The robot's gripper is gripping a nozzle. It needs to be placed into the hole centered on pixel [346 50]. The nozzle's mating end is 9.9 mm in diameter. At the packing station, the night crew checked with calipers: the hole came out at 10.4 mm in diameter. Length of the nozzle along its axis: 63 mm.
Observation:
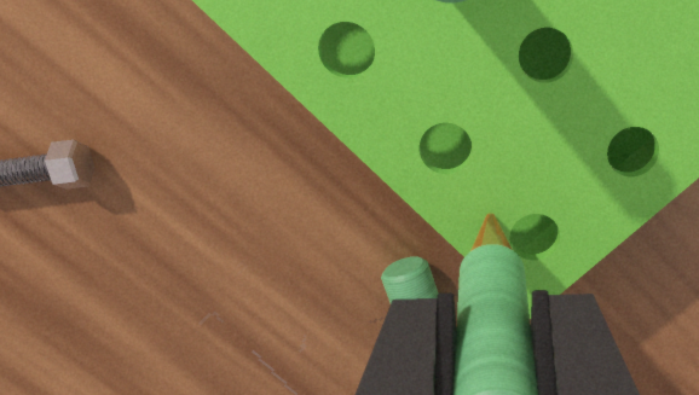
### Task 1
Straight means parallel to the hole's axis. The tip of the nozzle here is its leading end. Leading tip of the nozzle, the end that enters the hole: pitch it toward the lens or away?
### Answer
Away
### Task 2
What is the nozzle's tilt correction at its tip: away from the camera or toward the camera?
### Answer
The tip needs 5° away from the camera.
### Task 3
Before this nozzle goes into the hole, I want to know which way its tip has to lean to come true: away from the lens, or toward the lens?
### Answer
Away from the lens
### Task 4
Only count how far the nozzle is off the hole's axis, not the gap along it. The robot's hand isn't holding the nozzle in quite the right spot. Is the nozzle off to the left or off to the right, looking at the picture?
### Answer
It's off to the right.
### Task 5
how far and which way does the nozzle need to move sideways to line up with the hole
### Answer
31.0 mm left
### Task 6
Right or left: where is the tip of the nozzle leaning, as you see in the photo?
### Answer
right
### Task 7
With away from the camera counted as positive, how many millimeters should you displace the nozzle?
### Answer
-29.9 mm
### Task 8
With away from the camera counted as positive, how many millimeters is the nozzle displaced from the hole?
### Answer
29.9 mm
